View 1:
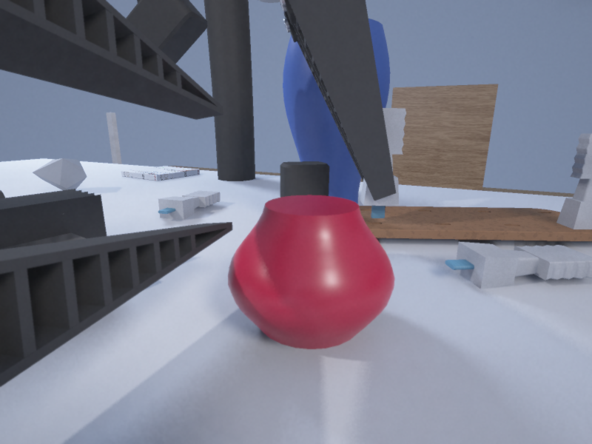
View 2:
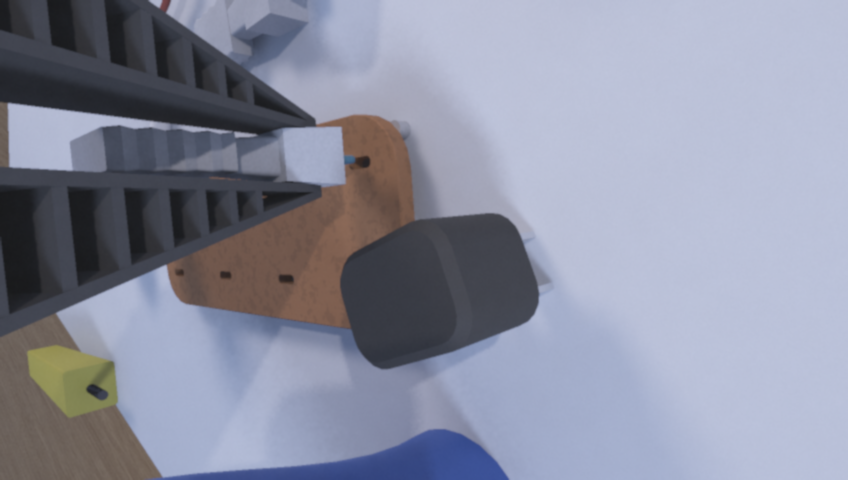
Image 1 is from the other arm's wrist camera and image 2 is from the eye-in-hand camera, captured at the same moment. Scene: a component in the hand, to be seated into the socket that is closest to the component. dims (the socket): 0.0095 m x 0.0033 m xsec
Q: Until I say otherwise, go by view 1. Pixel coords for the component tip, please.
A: [377, 217]
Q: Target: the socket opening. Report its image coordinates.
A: [374, 223]
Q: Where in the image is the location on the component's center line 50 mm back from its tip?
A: [383, 134]
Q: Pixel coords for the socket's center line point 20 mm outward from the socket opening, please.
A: [376, 191]
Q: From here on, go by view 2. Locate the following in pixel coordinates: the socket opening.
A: [359, 162]
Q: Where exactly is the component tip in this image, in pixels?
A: [346, 160]
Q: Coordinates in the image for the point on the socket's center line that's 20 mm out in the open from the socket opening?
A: [300, 161]
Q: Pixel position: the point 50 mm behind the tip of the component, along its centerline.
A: [163, 156]
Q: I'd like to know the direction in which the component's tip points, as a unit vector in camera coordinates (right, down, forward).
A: [0.67, -0.09, 0.74]
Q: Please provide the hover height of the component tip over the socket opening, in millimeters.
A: 3.6 mm
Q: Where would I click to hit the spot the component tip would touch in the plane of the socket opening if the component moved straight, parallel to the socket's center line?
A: [355, 161]
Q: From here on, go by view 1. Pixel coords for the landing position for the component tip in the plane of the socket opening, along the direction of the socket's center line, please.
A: [377, 223]
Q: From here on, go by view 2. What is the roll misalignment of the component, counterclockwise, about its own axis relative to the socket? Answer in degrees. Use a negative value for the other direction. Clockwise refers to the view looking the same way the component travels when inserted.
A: 0
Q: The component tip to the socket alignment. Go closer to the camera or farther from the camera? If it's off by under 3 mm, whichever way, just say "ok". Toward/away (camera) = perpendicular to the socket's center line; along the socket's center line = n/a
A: ok
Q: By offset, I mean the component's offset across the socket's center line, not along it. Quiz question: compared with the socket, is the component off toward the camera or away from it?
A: Away from it
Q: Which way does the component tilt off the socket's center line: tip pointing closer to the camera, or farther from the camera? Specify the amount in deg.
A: 0 degrees
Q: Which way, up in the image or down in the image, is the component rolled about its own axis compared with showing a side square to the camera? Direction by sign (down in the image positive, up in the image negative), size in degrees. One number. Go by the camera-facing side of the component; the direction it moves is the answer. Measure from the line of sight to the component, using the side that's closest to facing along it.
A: -7
